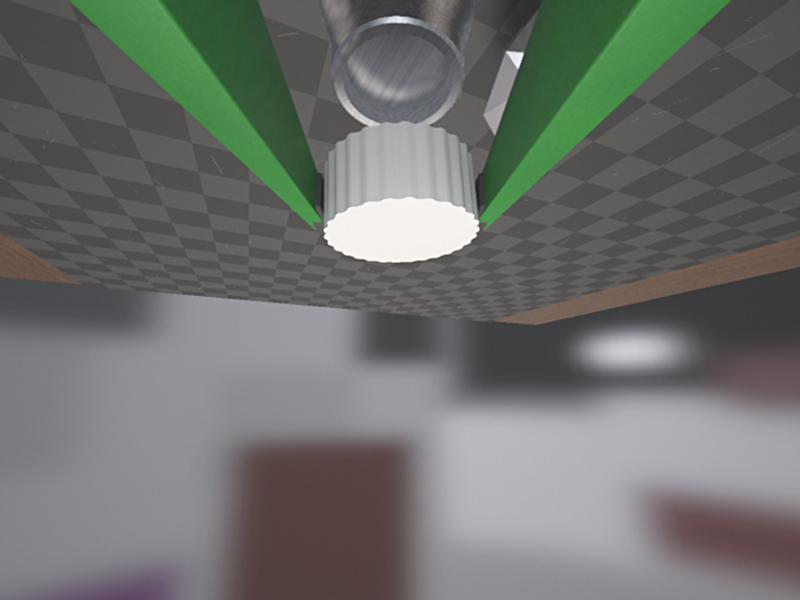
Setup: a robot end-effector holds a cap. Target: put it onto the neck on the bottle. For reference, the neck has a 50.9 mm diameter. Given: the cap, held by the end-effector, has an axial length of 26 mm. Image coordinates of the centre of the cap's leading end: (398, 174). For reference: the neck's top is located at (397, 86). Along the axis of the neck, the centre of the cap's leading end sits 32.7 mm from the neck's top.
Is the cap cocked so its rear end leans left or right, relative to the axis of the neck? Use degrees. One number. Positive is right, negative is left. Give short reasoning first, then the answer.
Leading end at (398, 174)
20 mm back along its center line: (400, 221)
If it were straight, that would be at (398, 221)
The difference has a component of 2.2 px right
At about 2.67 px/mm, that's 2.2 / 2.67 = 0.8 mm
Its rear end leans asin(0.8 / 20) = 2° that way, so its leading end points left
So: 2

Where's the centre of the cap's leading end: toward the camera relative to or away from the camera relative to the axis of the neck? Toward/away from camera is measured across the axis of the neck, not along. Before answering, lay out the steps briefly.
Leading end at (398, 174), neck at (397, 86)
Gap along the axis ≈ 32.7 mm
Pushed straight on, it lands at (398, 104)
Its miss has a component of 17.6 px away from the camera
Scale that way ≈ 2.05 px/mm
Offset = 17.6 / 2.05 = 8.6 mm
So: away

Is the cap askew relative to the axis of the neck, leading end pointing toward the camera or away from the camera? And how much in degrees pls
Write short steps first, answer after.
If it were straight, the cap would be seen about 56° from end-on
It's seen about 57° from end-on
Its rear end leans 57 - 56 = 1° away from the camera, so its leading end points toward the camera
So: toward, 1°
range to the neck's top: 15.8 cm
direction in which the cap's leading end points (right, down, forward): [-0.04, -0.97, 0.23]
